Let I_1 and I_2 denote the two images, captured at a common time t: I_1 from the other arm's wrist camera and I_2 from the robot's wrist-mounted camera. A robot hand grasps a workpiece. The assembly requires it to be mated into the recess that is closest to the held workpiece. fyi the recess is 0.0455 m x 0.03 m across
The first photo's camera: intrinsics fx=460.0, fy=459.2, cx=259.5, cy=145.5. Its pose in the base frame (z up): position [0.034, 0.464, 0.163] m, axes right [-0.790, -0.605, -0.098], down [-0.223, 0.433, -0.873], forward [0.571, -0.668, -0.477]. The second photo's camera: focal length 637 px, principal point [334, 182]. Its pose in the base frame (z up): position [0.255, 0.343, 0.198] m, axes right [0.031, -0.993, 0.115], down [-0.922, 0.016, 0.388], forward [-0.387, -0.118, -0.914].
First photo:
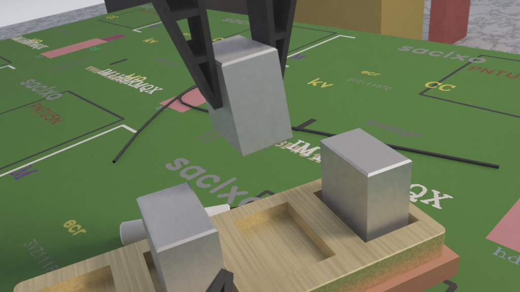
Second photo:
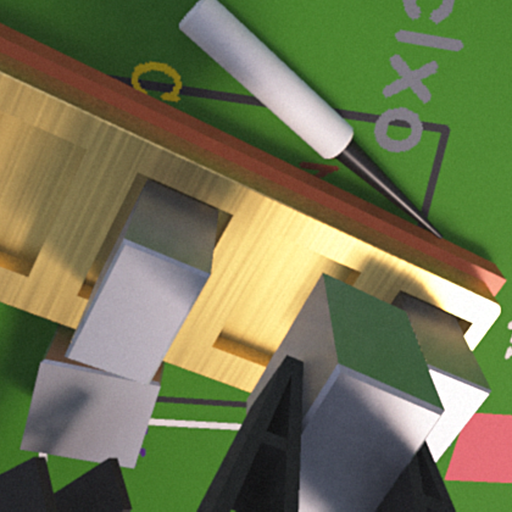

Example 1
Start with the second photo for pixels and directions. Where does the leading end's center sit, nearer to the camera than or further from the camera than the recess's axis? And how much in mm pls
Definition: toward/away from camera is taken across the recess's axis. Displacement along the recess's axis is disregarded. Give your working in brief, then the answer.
The second photo: leading end at [325, 353], recess at [285, 310]
The first photo: leading end at [250, 133], recess at [281, 236]
Let g be the gap along the axis, d the offset away from the second photo's camera, and s the offset to the right in the second photo
s ≈ 9.5 mm
In the second photo it looks 11.4 mm out along the axis: 0.56 g + 0.83 d - 0.03 s = 11.4
In the first photo it looks 46.0 mm out along the axis: 0.77 g - 0.35 d + 0.54 s = 46.0
Solving: g = 45.5 mm, d = -16.6 mm
Answer: Nearer, 16.6 mm
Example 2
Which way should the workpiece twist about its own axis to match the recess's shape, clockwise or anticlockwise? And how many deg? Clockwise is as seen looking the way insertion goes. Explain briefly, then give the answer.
Across its leading end, its midline runs from [287, 337] to [362, 370]
Matched to the recess, that would run from [287, 337] to [362, 370]
So it's rolled about 0°
Answer: 0°
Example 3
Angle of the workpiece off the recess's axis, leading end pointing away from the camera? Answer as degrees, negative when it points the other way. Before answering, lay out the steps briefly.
If it were straight, the workpiece would be seen about 38° from end-on
It's seen about 33° from end-on
Its rear end leans 38 - 33 = 5° nearer to the camera, so its leading end points further from the camera
Answer: 5
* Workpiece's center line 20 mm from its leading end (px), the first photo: [241, 91]
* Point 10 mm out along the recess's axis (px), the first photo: [279, 219]
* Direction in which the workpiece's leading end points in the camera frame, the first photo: [0.19, 0.88, 0.44]
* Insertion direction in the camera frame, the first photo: [0.10, 0.87, 0.48]
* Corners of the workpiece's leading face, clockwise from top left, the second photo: [323, 275], [400, 311], [326, 426], [252, 395]
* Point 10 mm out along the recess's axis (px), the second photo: [287, 328]
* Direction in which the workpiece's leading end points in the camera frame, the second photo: [-0.09, -0.30, 0.95]
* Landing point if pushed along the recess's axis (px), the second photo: [310, 260]
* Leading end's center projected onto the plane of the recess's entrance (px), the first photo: [260, 215]
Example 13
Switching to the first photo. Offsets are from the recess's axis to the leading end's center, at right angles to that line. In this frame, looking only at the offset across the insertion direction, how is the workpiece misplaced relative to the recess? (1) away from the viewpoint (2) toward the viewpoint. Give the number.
1
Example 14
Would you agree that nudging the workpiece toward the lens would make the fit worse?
No
